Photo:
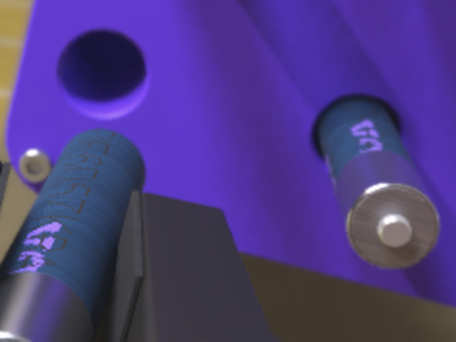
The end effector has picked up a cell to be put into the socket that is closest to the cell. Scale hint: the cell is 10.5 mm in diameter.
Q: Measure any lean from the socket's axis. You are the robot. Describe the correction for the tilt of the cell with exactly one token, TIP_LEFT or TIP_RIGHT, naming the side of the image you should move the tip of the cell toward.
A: TIP_LEFT
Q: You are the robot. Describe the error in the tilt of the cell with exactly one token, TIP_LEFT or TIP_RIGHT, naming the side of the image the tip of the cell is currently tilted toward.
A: TIP_RIGHT
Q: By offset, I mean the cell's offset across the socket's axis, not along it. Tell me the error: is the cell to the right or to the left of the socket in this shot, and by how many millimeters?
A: To the right, 2.8 millimeters
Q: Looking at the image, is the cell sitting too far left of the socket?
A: No
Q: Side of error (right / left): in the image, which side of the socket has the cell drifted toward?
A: Right
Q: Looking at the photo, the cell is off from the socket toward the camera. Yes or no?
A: No
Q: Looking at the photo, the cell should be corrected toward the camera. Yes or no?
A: Yes
